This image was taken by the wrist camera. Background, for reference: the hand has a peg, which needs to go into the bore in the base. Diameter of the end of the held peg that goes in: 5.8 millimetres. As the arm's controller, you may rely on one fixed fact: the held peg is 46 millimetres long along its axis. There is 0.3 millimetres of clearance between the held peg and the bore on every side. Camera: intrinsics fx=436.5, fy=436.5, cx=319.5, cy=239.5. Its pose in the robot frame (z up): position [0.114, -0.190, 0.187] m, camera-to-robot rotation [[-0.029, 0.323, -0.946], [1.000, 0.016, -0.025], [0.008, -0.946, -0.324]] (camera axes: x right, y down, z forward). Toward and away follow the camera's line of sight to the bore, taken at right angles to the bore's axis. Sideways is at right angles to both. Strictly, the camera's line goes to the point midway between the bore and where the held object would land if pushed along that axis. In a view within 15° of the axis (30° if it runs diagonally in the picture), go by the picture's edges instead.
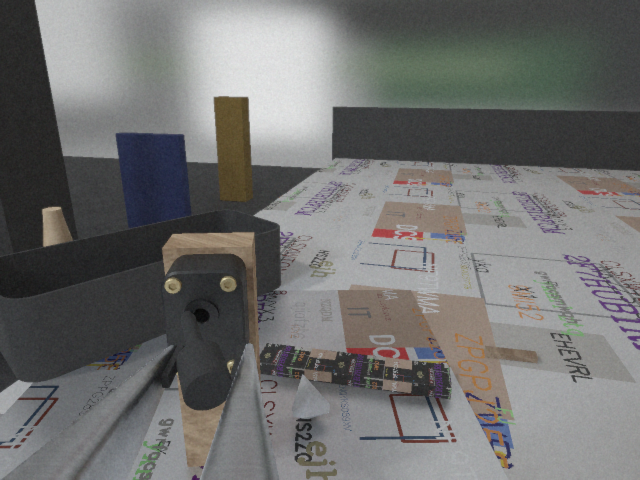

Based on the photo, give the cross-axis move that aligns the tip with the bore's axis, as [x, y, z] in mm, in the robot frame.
[-0.6, 5.4, -1.1]
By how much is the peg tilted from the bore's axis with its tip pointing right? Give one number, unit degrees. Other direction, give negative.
-19
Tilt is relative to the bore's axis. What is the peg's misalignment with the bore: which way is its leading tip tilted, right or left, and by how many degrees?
Left, 19 degrees
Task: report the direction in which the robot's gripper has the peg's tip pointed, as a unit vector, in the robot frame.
[-0.90, -0.43, 0.09]
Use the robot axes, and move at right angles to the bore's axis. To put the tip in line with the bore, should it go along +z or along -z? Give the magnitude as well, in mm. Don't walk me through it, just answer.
-z, 1.1 mm
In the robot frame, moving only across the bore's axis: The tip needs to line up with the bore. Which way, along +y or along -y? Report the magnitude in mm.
+y, 5.4 mm
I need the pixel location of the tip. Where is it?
[186, 315]
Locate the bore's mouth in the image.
[201, 316]
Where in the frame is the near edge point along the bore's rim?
[203, 309]
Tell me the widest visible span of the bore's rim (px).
16 px
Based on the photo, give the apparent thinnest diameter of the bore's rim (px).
14 px
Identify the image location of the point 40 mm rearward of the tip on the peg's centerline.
[205, 379]
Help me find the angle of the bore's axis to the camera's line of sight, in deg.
30°
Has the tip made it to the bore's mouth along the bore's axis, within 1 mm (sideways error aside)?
yes
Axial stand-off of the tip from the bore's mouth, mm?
0.8 mm
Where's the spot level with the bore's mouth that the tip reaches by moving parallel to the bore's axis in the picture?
[187, 314]
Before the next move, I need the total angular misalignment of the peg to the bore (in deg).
20°
